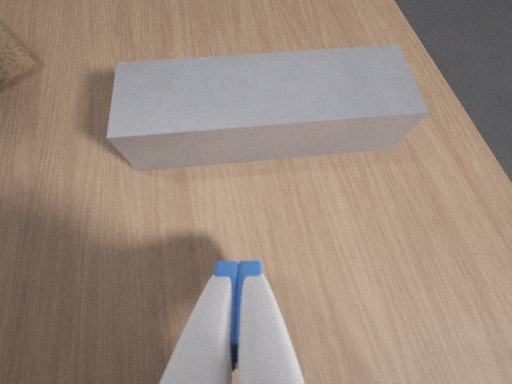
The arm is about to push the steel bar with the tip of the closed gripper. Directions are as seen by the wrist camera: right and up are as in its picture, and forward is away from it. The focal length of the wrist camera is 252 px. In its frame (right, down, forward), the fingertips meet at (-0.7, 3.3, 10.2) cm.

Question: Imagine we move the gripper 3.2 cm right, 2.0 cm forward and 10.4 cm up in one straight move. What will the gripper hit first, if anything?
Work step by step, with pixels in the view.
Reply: Path of the gripper's tip: (239, 273) to (307, 44)
Height above the table: 1.6 cm to 3.7 cm
After 6.1 cm, a finger hits the steel bar at (261, 125).
Answer: The steel bar

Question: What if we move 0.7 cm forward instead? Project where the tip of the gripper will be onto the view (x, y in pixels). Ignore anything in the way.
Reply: (240, 268)

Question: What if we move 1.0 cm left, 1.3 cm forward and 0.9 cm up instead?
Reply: (217, 245)

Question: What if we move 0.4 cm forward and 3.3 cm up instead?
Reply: (239, 191)
